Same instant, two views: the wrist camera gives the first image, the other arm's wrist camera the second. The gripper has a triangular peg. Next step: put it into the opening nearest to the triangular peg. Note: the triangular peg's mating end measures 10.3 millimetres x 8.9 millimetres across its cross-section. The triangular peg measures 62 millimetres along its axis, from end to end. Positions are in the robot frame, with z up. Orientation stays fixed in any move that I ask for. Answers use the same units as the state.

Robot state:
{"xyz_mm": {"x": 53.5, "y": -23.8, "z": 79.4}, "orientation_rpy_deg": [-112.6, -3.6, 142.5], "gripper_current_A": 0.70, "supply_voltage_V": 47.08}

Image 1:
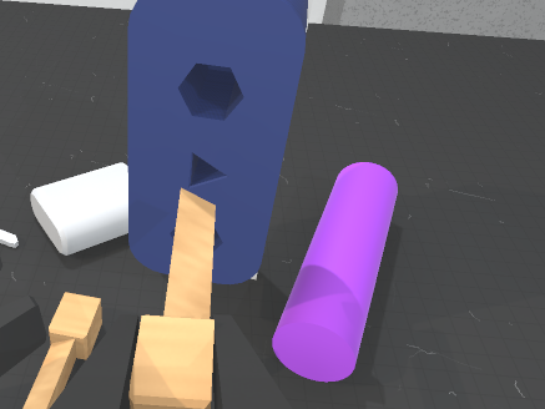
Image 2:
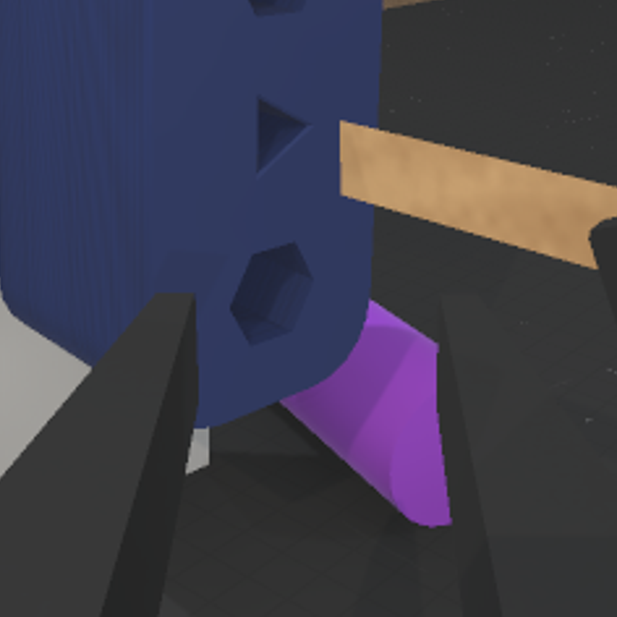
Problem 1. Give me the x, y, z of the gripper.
{"x": 53.5, "y": -23.8, "z": 79.4}
